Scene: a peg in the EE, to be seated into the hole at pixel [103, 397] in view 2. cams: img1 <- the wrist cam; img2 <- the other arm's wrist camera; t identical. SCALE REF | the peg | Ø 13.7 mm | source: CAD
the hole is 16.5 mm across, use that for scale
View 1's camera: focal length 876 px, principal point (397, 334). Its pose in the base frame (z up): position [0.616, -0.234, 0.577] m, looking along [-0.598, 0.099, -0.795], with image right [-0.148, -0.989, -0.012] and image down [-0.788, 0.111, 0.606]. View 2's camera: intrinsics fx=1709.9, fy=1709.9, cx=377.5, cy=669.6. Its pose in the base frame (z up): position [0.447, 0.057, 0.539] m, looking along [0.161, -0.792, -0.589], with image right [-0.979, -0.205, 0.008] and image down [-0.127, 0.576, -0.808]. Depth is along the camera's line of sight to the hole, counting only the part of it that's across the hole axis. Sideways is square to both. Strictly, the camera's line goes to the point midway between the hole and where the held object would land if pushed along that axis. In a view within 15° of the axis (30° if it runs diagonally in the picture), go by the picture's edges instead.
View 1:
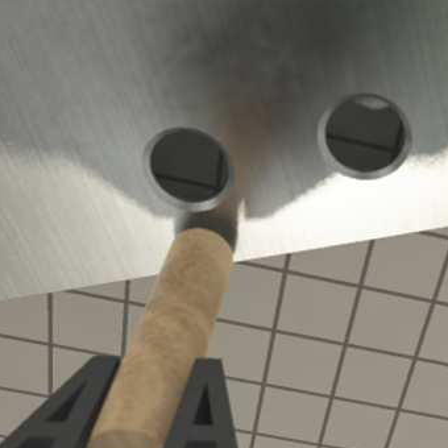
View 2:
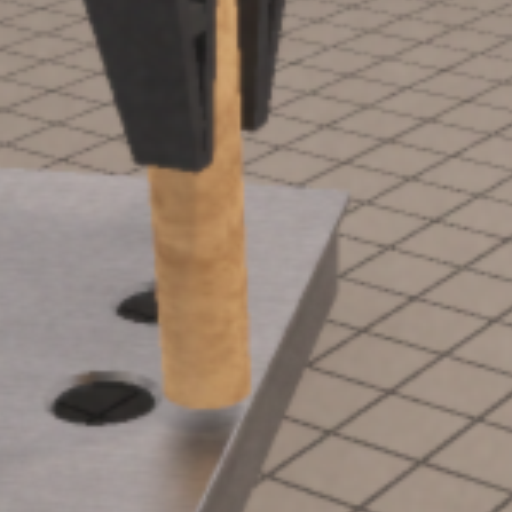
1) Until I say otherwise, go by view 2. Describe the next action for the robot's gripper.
Shift the peg 0.0166 m left and 0.0076 m to the far side. Then push it straight in.
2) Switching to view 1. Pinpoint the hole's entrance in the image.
(188, 170)
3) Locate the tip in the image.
(201, 256)
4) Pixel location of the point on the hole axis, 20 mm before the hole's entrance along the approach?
(166, 218)
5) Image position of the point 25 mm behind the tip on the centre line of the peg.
(177, 325)
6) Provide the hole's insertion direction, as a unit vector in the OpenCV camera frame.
[0.01, -0.61, 0.80]
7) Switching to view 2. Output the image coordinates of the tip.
(207, 389)
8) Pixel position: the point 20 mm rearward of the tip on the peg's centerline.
(200, 268)
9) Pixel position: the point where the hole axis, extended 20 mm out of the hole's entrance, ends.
(91, 280)
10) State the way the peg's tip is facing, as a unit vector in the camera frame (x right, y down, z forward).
[-0.01, 0.81, 0.59]
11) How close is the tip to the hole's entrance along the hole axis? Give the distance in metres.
0.0043 m
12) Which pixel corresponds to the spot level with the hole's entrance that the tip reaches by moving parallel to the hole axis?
(208, 413)
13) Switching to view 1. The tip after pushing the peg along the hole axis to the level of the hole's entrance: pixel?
(205, 245)
